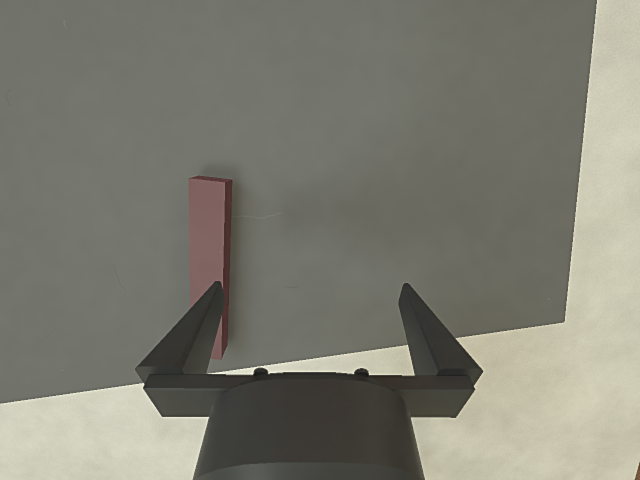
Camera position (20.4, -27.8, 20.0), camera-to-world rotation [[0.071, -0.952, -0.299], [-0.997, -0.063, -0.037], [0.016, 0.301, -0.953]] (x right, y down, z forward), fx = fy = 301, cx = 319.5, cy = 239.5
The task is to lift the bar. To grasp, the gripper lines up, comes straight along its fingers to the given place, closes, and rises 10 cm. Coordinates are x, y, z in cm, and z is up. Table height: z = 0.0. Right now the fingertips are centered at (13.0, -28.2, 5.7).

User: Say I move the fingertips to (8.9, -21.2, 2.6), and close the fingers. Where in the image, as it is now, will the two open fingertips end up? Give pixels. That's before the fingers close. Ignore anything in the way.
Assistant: (131, 320) and (274, 321)

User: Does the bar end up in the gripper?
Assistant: No.
